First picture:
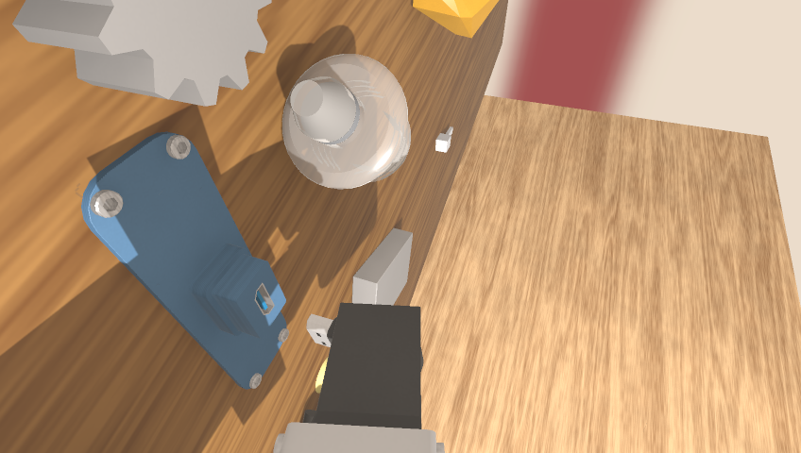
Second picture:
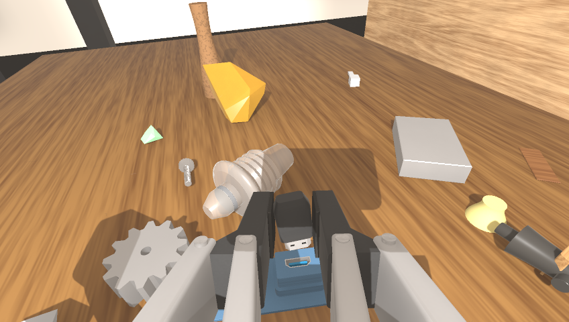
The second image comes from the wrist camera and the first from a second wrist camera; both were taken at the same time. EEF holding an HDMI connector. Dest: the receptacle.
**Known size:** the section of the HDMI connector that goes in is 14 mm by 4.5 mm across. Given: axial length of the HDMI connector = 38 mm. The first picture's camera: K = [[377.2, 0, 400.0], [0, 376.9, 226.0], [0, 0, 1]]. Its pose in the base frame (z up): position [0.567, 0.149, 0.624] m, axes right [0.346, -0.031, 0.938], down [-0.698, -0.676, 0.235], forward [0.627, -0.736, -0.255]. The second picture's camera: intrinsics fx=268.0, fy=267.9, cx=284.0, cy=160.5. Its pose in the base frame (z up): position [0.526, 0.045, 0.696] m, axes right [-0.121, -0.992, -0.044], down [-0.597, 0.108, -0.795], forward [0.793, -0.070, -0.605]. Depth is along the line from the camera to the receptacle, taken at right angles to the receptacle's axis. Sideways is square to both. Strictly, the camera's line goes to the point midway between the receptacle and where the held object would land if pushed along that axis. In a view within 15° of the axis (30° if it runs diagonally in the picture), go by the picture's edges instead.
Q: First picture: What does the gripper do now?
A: Tilt the HDMI connector's tail end 5° away from the camera, pivoting on its tip. Shift the HDMI connector 4 mm up in the image and 2 mm away from the camera. Then push it straight in.
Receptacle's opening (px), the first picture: (264, 301)
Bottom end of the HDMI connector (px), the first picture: (313, 329)
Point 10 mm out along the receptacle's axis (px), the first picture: (288, 309)
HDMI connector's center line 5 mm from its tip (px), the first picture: (326, 333)
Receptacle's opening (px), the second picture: (298, 262)
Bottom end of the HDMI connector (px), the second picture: (298, 245)
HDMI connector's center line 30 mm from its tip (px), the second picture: (291, 208)
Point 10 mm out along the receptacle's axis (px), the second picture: (297, 252)
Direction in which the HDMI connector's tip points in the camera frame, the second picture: [0.14, 0.78, 0.61]
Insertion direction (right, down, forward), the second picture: [0.04, 0.79, 0.61]
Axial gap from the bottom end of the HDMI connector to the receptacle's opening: 22 mm
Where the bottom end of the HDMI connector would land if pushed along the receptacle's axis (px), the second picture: (298, 268)
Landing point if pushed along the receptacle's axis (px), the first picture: (257, 310)
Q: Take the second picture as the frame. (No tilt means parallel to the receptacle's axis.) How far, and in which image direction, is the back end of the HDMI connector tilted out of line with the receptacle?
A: 5° to the left
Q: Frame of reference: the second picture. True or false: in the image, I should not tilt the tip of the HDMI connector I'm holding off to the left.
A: False
